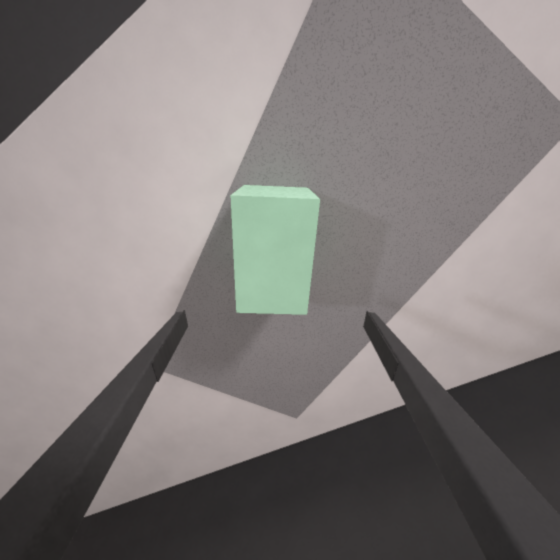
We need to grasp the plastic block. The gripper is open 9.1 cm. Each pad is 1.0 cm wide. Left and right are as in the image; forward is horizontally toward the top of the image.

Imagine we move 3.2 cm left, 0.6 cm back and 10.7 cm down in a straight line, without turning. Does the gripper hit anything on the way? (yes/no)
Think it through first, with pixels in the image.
Path of the gripper's tip: (276, 318) to (241, 255)
Height above the table: 14.8 cm to 4.1 cm
After 7.8 cm, a finger hits the plastic block at (306, 262).
Answer: yes
